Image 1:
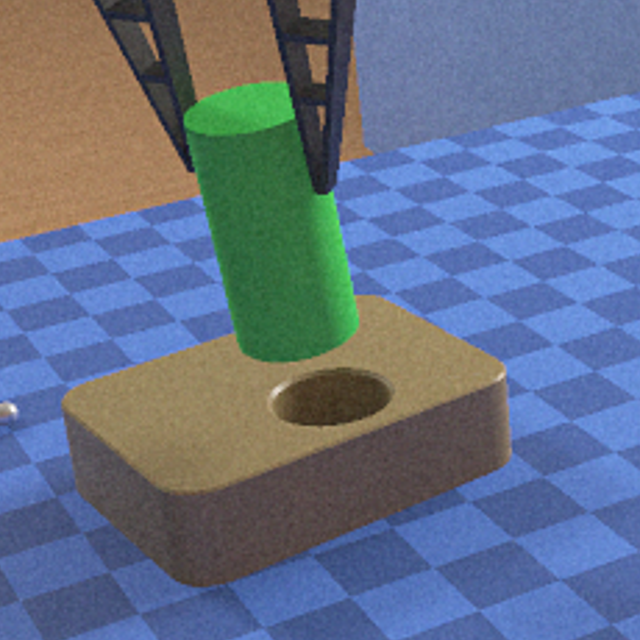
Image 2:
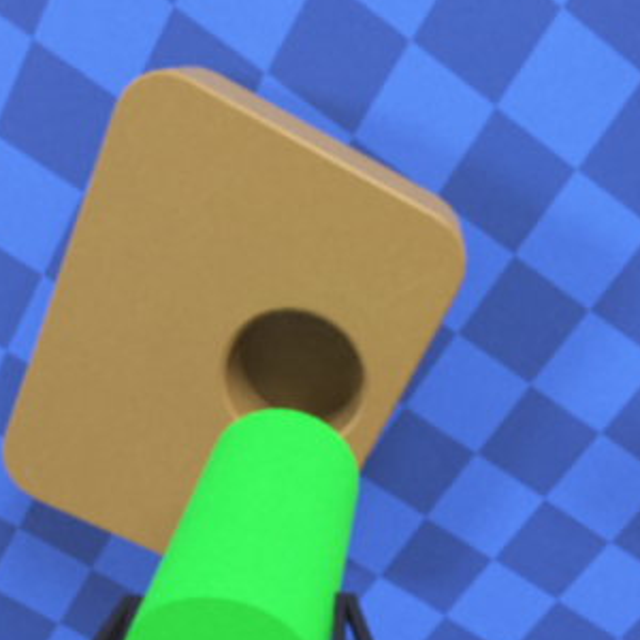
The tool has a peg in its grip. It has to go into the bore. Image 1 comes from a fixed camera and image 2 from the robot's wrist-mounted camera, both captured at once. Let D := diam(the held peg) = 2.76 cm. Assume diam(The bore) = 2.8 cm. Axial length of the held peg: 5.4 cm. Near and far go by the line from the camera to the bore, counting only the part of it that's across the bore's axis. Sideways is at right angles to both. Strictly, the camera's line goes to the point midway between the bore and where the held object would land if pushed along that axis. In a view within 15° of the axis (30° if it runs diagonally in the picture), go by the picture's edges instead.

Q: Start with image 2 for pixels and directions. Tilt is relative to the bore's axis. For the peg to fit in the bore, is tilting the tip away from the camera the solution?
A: Yes
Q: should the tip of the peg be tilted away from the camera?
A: yes
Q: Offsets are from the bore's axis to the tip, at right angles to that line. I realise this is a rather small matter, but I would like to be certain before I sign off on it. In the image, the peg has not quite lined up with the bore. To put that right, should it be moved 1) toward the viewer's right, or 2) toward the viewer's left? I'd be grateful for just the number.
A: 2
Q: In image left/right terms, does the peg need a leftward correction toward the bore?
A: Yes
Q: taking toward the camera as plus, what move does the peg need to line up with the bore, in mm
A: +9.9 mm
